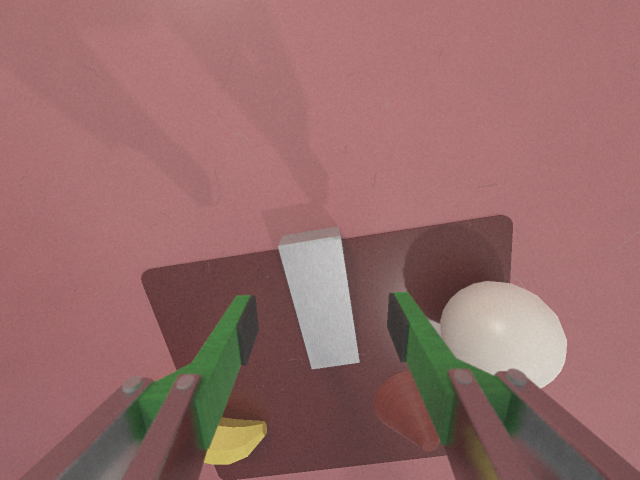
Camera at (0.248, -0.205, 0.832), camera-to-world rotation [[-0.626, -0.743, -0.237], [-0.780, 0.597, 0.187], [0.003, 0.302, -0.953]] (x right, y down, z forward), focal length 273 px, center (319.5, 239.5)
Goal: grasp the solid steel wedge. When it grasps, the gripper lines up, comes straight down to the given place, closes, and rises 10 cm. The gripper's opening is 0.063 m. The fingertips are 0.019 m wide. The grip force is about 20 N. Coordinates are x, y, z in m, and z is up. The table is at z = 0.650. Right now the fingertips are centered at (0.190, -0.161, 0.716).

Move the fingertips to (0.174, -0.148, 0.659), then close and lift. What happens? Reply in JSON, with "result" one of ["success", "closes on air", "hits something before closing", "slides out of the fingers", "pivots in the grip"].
{"result": "success"}
